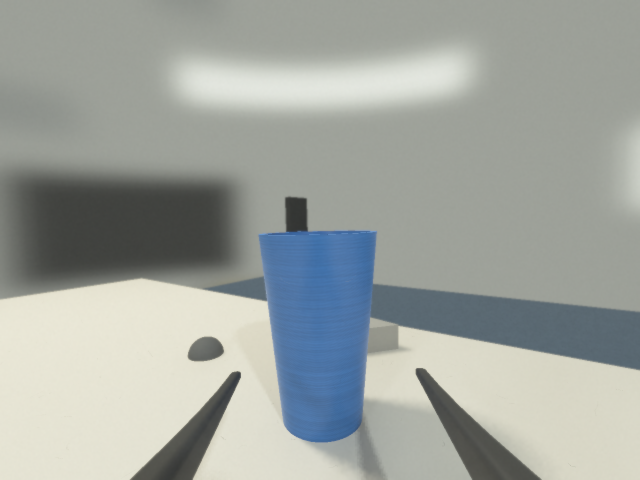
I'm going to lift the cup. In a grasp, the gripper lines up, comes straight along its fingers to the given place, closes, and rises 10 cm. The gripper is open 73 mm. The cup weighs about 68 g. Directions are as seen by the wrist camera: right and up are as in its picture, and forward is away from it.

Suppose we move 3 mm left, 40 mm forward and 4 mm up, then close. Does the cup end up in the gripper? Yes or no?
No

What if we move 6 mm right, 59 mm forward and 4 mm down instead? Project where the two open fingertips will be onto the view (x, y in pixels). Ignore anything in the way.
[275, 338] and [394, 336]

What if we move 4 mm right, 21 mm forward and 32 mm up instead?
[260, 291] and [410, 288]

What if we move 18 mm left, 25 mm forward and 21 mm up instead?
[218, 311] and [364, 307]

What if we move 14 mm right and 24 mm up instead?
[275, 318] and [449, 314]
